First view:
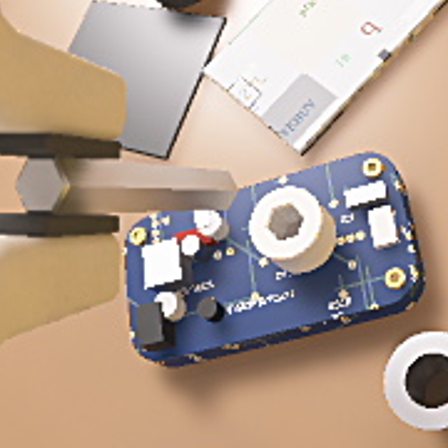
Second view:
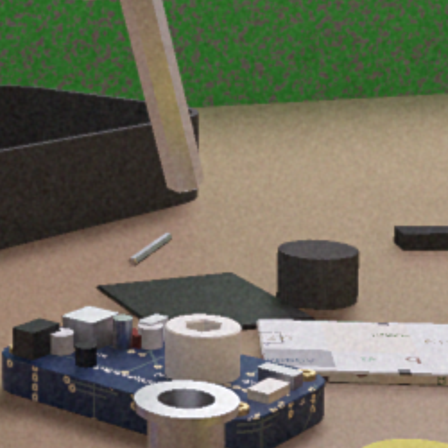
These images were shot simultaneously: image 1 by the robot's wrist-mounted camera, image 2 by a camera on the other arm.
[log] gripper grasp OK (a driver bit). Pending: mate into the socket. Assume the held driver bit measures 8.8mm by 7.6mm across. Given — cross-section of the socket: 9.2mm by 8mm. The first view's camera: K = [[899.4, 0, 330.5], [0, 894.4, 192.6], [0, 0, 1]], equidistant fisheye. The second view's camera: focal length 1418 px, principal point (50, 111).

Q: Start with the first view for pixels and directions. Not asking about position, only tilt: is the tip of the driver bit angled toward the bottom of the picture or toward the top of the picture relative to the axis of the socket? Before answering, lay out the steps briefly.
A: Tip at (218, 189)
50 mm back along its center line: (93, 186)
If it were straight, that would be at (83, 70)
The difference has a component of 109.3 px toward the bottom of the picture
At about 6.14 px/mm, that's 109.3 / 6.14 = 17.8 mm
Its back end leans asin(17.8 / 50) = 21° that way, so its tip points toward the top of the picture
Final answer: Up
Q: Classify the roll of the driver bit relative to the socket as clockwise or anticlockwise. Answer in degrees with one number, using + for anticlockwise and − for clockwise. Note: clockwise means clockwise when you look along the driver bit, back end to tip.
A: -17
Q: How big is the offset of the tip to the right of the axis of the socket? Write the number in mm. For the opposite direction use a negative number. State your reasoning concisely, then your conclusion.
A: Tip at (218, 189), socket at (284, 222)
Gap along the axis ≈ 34.3 mm
Pushed straight in, it lands at (280, 243)
Its miss has a component of 4.1 px to the left
Scale that way ≈ 4.11 px/mm
Offset = 4.1 / 4.11 = 1.0 mm
Final answer: -1.0
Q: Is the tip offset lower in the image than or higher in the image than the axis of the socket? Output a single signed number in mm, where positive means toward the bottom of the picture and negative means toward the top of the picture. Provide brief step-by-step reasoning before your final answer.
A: Tip at (218, 189), socket at (284, 222)
Gap along the axis ≈ 34.3 mm
Pushed straight in, it lands at (280, 243)
Its miss has a component of 20.8 px toward the bottom of the picture
Scale that way ≈ 4.09 px/mm
Offset = 20.8 / 4.09 = 5.1 mm
Final answer: 5.1
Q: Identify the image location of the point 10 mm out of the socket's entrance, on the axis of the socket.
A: (269, 207)
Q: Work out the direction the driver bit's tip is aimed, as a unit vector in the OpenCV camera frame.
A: [0.24, 0.01, 0.97]
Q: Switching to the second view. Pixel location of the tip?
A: (186, 184)
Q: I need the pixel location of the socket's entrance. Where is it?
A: (202, 325)
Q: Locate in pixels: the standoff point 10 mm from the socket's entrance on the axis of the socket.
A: (203, 284)
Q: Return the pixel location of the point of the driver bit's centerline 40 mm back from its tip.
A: (147, 27)
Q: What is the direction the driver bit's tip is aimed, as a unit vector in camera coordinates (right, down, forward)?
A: [0.25, 0.88, 0.40]
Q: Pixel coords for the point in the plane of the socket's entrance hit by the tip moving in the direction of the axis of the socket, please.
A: (184, 328)
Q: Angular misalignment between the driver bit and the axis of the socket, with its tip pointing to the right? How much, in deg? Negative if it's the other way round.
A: 13
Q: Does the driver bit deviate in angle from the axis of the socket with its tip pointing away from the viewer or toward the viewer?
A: Away
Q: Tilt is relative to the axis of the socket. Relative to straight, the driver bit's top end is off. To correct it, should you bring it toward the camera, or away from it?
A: away
